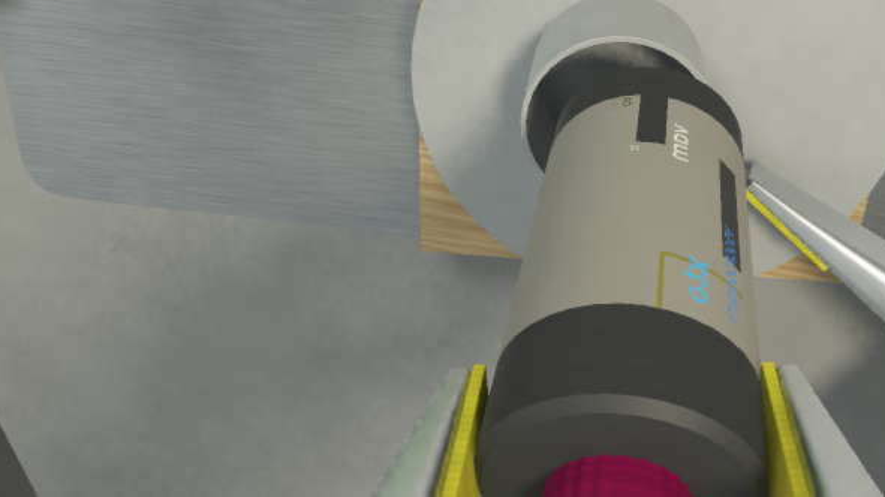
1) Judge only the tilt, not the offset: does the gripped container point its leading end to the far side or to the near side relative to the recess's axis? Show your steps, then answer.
Leading end at (648, 142)
50 mm back along its center line: (637, 273)
If it were straight, that would be at (656, 250)
The difference has a component of 24.0 px to the far side
At about 3.6 px/mm, that's 24.0 / 3.6 = 6.7 mm
Its tail end leans asin(6.7 / 50) = 8° that way, so its leading end points to the near side
Answer: Near side

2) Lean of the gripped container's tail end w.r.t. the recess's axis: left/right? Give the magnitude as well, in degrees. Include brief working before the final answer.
Leading end at (648, 142)
50 mm back along its center line: (637, 273)
If it were straight, that would be at (656, 250)
The difference has a component of 20.1 px left
At about 4.44 px/mm, that's 20.1 / 4.44 = 4.5 mm
Its tail end leans asin(4.5 / 50) = 5° that way, so its leading end points right
Answer: Left, 5°

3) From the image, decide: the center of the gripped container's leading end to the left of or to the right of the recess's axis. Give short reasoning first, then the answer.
Leading end at (648, 142), recess at (618, 128)
Gap along the axis ≈ 9.4 mm
Pushed straight in, it lands at (647, 126)
Its miss has a component of 28.5 px right
Scale that way ≈ 3.45 px/mm
Offset = 28.5 / 3.45 = 8.3 mm
Answer: Right

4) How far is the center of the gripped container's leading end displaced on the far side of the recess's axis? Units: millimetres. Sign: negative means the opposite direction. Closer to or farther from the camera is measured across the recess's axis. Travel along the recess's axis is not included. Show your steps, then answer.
Leading end at (648, 142), recess at (618, 128)
Gap along the axis ≈ 9.4 mm
Pushed straight in, it lands at (647, 126)
Its miss has a component of 0.5 px to the near side
Scale that way ≈ 3.05 px/mm
Offset = 0.5 / 3.05 = 0.2 mm
Answer: -0.2

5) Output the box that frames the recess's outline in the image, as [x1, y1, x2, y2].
[526, 42, 711, 206]

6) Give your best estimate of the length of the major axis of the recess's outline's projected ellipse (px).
185 px

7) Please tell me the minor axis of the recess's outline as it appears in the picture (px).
163 px

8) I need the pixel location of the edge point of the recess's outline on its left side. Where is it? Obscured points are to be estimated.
(526, 132)

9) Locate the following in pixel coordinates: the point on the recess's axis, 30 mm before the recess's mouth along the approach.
(619, 183)

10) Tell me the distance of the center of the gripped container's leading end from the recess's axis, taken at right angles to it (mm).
8.3 mm
